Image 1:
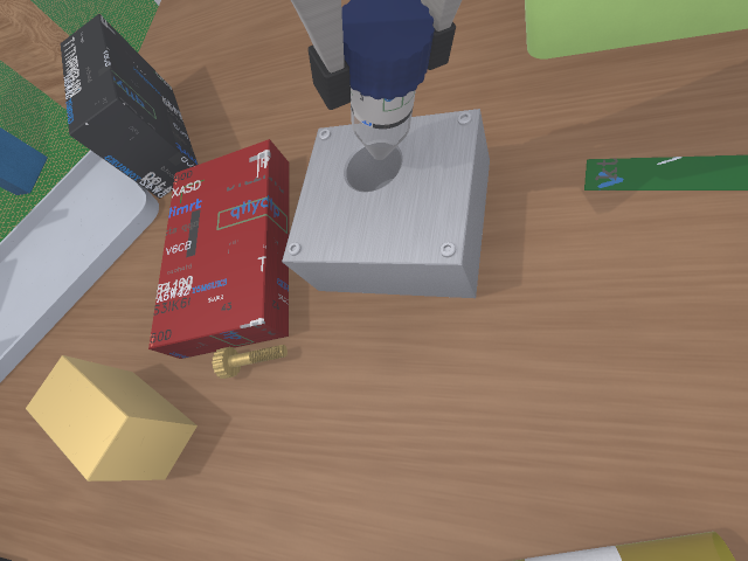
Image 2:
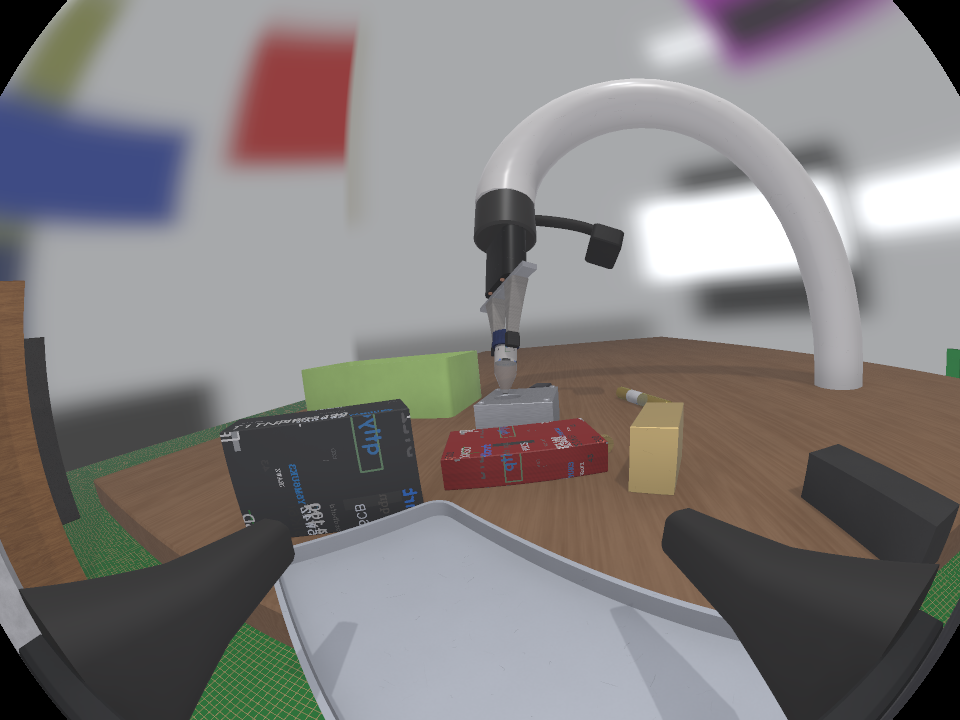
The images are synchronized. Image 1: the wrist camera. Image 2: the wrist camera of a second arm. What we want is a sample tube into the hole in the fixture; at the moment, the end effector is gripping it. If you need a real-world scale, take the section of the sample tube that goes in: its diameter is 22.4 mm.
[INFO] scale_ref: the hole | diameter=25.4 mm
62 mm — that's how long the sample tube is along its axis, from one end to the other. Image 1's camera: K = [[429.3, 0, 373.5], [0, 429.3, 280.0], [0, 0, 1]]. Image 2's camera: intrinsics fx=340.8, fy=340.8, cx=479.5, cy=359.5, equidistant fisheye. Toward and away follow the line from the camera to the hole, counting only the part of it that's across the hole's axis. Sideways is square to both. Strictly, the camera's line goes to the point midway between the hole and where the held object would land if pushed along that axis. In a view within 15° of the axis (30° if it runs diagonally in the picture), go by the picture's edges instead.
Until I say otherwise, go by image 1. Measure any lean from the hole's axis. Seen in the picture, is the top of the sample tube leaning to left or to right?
right

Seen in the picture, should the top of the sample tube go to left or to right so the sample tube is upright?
left

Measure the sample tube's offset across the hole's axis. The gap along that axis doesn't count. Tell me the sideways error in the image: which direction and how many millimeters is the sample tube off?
Right, 5 mm

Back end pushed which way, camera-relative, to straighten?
Away from the camera.

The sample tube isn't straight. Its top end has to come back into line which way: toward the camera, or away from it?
away

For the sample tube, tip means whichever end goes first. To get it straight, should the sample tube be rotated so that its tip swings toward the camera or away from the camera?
Toward the camera
